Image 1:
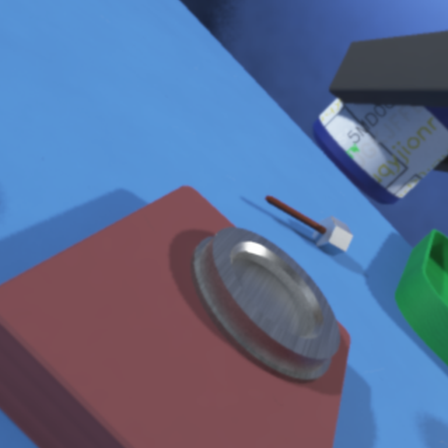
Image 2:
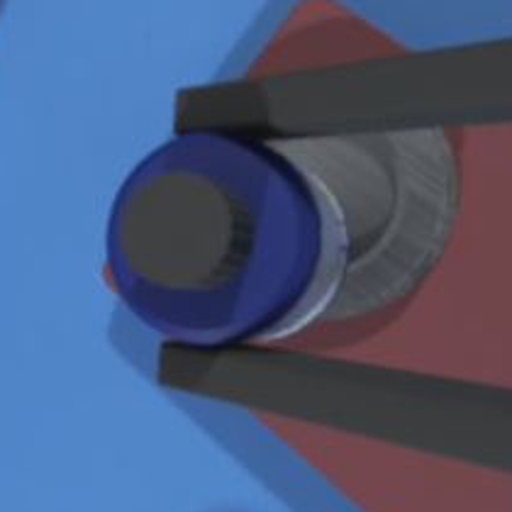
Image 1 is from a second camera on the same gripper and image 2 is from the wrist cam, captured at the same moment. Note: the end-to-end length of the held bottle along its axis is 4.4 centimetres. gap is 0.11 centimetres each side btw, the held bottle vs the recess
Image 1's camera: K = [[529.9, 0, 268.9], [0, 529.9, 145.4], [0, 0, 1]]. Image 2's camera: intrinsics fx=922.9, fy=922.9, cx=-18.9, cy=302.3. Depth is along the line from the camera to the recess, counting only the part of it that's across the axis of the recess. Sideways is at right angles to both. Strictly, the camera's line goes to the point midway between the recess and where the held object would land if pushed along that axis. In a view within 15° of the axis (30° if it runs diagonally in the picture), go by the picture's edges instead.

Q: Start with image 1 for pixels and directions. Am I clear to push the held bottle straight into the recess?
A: Not yet. Swing the held bottle's rear end 2.6 degrees left and 2.3 degrees toward the camera, pivoting on its leading end. Move the held bottle 9.2 mm right and 8.4 mm away from the camera. Then slide it straight in.

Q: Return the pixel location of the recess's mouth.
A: (278, 287)

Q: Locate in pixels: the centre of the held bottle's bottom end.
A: (348, 167)

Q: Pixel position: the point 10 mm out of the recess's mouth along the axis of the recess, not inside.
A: (298, 266)

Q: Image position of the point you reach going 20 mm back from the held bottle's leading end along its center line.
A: (400, 117)

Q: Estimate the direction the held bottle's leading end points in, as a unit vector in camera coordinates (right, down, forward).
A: [-0.67, 0.70, 0.23]

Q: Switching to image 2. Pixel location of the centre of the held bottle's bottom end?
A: (256, 250)

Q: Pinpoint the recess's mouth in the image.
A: (312, 194)

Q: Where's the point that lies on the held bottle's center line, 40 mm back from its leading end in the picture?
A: (184, 231)

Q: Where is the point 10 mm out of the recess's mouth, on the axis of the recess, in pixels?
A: (302, 191)

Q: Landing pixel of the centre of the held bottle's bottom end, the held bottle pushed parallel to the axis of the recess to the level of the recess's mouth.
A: (310, 251)

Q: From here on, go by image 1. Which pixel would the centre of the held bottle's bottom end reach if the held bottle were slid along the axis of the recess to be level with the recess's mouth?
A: (248, 274)
